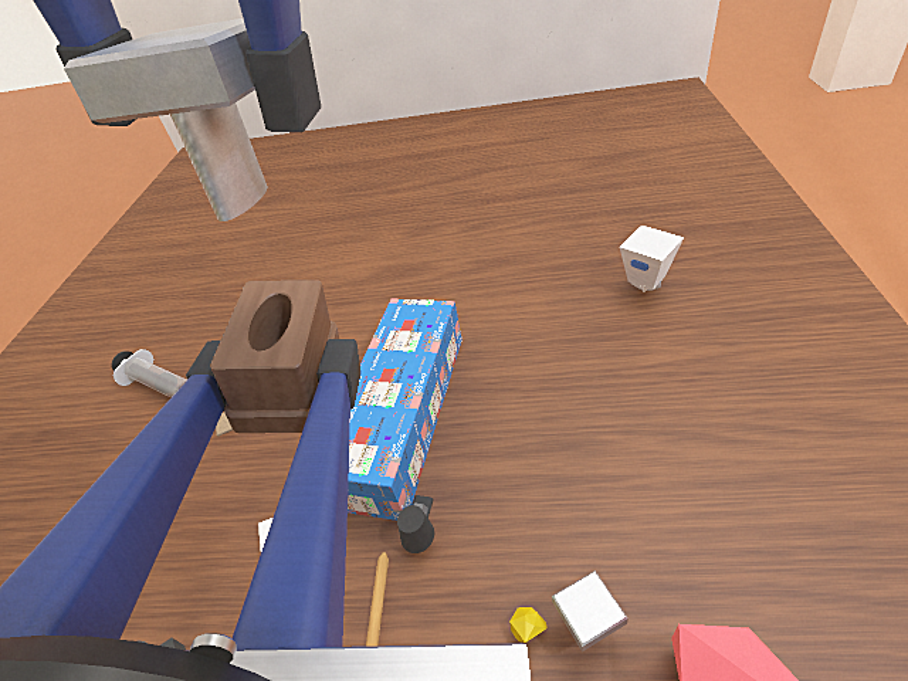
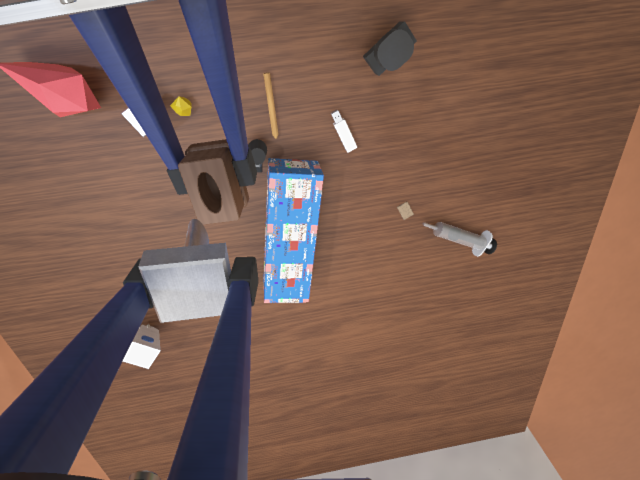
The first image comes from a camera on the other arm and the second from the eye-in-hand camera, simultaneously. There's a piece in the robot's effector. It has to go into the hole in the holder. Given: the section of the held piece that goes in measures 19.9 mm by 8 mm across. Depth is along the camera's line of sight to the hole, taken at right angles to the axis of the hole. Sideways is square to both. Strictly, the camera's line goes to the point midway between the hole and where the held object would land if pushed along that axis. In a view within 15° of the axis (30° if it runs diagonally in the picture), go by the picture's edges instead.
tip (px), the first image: (243, 201)
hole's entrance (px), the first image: (270, 319)
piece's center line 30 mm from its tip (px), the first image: (182, 52)
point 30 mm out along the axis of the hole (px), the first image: (236, 214)
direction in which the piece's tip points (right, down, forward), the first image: [0.15, 0.78, 0.61]
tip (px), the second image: (198, 238)
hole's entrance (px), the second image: (209, 193)
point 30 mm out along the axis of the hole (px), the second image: (192, 225)
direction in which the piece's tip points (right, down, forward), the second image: [-0.16, -0.60, 0.78]
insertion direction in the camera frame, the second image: [-0.01, -0.54, 0.84]
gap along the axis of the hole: 29.4 mm
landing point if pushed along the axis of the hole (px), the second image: (214, 205)
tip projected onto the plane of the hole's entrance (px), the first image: (274, 302)
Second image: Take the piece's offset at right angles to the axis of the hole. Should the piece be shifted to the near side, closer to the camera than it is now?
Yes
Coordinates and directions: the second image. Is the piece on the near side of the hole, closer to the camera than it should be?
No
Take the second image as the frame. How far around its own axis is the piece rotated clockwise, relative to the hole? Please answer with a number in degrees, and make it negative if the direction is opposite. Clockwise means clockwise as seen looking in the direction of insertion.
8
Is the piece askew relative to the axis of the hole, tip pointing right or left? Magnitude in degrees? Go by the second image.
left, 10°
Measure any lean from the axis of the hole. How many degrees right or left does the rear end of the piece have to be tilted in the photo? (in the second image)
10° left.
